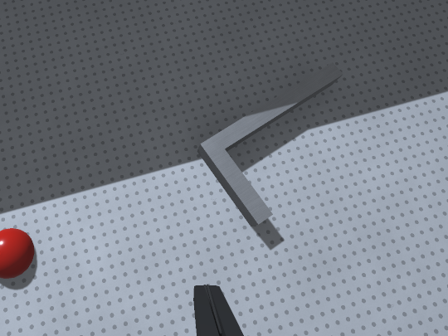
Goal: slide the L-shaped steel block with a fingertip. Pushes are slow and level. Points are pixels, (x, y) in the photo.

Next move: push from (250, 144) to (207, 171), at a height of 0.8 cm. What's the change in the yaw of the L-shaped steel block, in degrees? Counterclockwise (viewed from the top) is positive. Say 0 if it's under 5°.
0
